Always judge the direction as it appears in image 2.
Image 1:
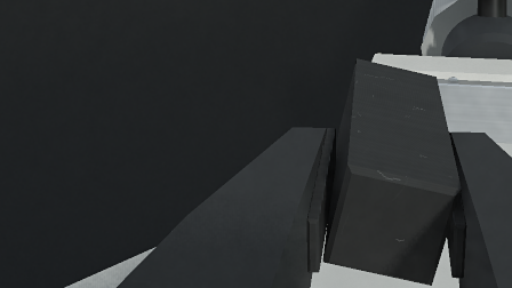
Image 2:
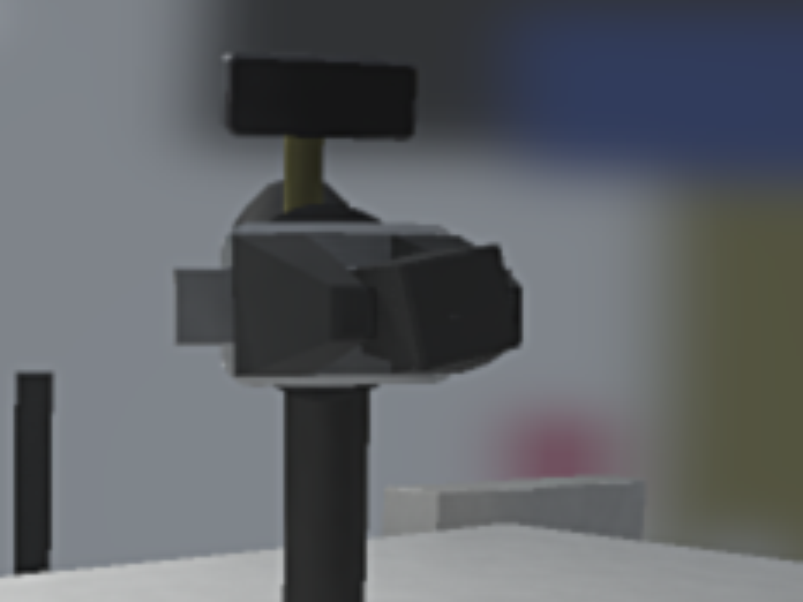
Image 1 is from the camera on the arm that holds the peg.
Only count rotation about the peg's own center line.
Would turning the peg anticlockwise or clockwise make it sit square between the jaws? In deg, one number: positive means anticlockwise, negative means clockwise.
-12.7

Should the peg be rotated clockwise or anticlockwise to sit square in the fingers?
Clockwise
